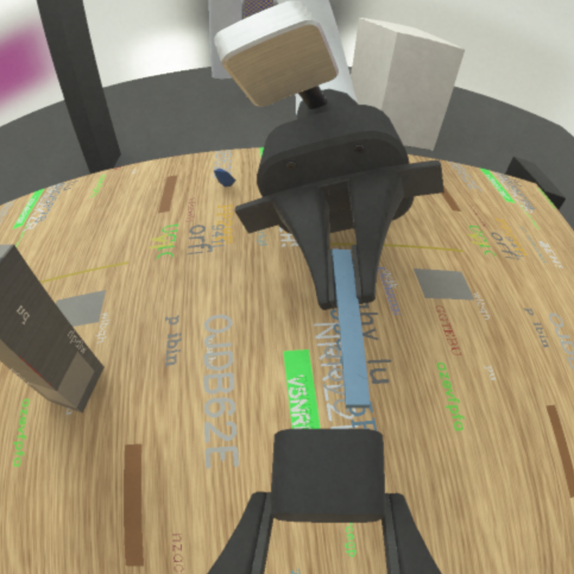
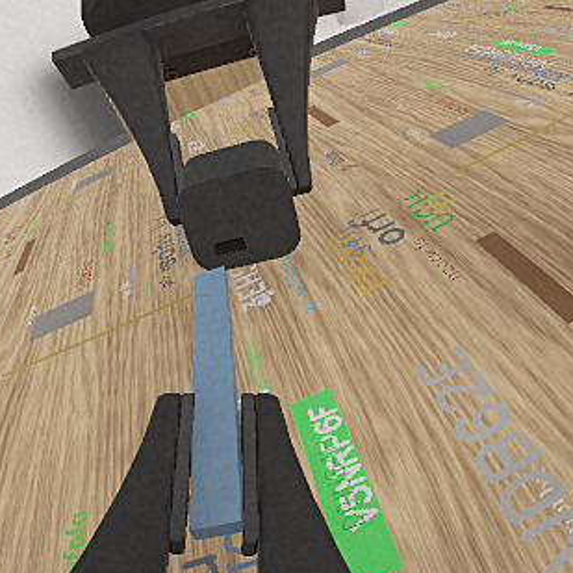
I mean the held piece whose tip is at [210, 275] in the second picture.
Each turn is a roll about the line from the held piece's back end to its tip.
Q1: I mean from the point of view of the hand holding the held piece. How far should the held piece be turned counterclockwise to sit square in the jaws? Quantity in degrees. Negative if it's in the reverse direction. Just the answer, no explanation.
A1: -19

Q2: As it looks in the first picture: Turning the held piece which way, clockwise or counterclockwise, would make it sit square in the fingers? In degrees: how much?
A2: counterclockwise, 19°

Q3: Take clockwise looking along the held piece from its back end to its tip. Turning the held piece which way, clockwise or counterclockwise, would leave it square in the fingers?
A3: clockwise
